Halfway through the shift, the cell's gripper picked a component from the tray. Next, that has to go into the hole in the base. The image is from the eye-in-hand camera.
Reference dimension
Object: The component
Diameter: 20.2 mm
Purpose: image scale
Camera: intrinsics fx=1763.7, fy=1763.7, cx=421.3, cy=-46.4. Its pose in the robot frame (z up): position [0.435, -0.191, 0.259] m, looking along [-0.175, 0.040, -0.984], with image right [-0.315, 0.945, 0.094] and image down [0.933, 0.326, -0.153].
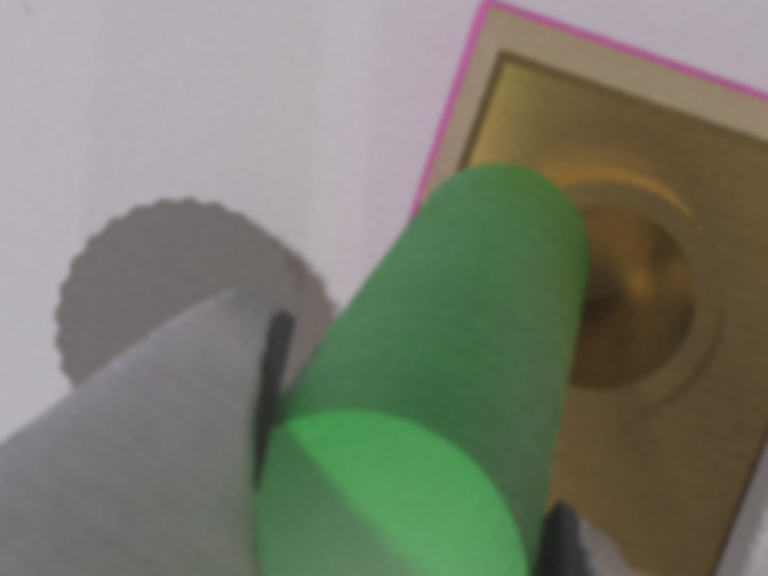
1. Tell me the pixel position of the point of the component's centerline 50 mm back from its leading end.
(446, 372)

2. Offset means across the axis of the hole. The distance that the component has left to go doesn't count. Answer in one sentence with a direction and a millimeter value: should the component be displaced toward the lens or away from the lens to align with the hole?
It should be displaced 11.3 mm away from the lens.

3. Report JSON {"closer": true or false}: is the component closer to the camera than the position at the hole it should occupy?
{"closer": true}

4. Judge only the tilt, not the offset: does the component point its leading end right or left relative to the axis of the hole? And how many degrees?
right, 6 degrees

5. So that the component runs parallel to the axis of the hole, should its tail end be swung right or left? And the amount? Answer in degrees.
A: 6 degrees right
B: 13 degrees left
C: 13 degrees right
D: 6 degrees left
A

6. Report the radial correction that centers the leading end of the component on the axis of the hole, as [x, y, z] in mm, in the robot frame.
[3.9, 14.7, -1.2]

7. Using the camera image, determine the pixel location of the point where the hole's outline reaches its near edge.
(579, 207)

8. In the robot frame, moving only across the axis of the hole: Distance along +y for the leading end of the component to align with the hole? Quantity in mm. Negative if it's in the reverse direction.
+14.7

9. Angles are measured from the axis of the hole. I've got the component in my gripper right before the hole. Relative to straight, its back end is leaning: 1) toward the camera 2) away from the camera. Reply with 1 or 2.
1

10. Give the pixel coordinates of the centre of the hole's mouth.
(600, 298)

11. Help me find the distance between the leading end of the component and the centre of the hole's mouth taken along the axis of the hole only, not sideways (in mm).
10.1 mm

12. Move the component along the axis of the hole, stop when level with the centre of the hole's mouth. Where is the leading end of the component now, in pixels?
(495, 227)

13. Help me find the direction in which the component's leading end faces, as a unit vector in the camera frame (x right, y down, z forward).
[0.13, -0.03, 0.99]

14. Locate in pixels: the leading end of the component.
(499, 252)

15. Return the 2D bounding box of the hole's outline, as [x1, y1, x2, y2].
[505, 205, 695, 389]

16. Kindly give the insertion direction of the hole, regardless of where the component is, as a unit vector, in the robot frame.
[-0.29, 0.00, -0.96]

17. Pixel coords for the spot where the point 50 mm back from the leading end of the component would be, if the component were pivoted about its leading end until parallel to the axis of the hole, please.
(523, 427)

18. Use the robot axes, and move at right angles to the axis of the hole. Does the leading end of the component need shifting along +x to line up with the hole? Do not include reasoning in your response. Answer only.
yes

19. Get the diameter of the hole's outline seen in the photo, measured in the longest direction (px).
191 px

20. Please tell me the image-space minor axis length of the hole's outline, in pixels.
183 px

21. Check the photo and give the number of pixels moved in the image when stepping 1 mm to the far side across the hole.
8.2
